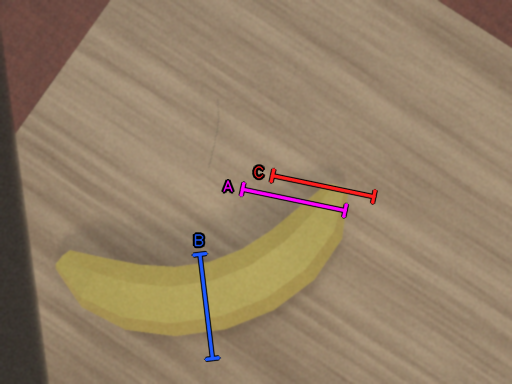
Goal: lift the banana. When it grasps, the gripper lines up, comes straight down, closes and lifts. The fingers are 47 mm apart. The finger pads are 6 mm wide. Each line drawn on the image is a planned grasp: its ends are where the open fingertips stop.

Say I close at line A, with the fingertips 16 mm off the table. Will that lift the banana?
No.
